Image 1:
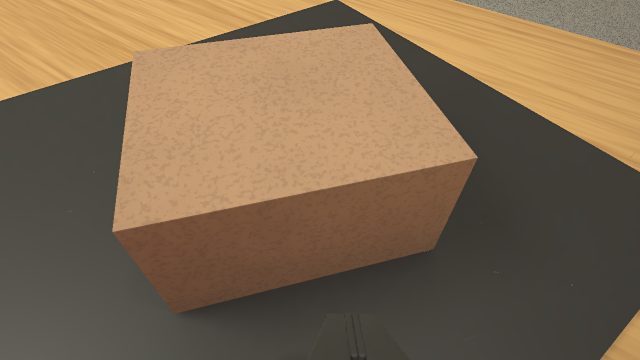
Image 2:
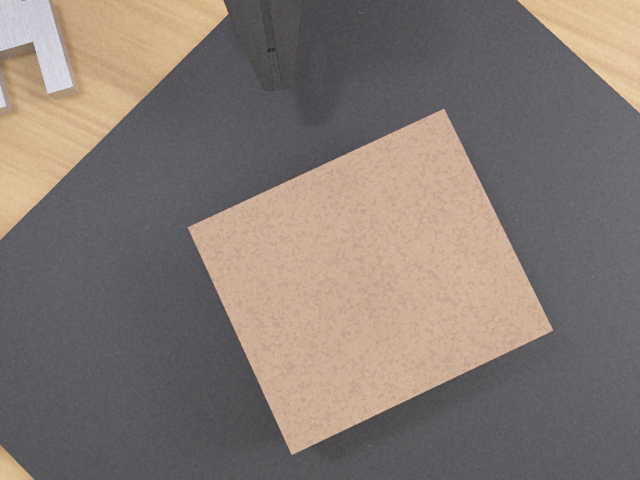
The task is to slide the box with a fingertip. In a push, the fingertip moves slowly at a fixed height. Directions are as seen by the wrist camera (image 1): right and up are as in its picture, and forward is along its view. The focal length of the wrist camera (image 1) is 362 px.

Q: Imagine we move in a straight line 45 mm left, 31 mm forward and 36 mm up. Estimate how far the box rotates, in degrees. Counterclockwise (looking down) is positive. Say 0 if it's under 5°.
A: -10

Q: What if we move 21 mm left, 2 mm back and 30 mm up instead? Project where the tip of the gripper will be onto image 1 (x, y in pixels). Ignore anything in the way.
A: [277, 215]

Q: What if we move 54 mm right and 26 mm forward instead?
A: [495, 292]

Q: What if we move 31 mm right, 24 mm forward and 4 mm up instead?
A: [433, 281]
